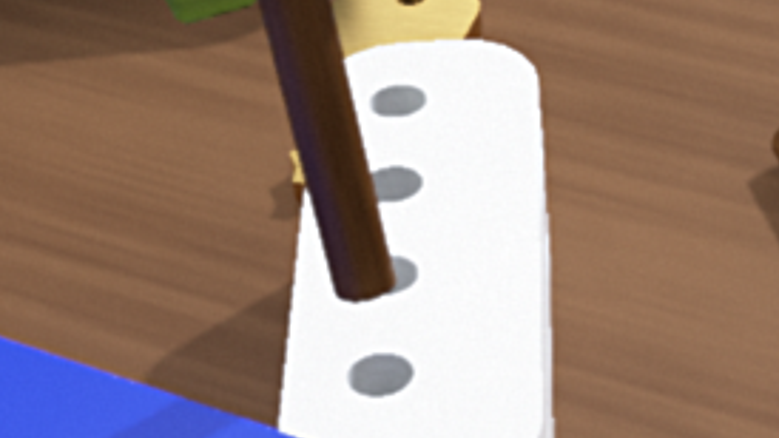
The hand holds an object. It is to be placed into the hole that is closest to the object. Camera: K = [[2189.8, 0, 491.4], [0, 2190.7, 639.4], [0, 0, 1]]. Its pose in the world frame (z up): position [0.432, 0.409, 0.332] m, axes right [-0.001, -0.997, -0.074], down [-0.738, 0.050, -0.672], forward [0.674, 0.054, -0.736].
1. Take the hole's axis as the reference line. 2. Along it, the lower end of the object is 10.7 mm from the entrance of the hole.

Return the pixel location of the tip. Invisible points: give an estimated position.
(364, 285)
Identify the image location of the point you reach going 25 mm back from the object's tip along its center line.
(302, 31)
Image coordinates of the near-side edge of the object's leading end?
(367, 302)
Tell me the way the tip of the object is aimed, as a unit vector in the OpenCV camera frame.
[0.17, 0.73, 0.66]
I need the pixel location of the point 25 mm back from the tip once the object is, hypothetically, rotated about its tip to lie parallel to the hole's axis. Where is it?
(329, 42)
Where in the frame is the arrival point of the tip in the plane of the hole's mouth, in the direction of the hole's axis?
(378, 375)
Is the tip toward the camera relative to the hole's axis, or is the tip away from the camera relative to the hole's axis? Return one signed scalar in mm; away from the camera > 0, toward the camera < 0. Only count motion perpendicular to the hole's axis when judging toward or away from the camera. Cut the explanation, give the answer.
0
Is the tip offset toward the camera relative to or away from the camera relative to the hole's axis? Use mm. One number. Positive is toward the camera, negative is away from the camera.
0
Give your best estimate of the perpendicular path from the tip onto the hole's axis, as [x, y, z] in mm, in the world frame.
[0.1, -0.2, 0.0]
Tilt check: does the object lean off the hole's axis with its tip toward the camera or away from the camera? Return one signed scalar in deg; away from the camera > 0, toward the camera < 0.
-6.2
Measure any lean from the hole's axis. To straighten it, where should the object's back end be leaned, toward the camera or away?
It should be leaned toward the camera.
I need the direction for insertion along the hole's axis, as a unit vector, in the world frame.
[0.00, 0.00, -1.00]
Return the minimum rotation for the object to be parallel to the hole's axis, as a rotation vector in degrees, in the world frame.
[6, -6, 0]
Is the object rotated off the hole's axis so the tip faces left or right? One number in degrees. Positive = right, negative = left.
4.8
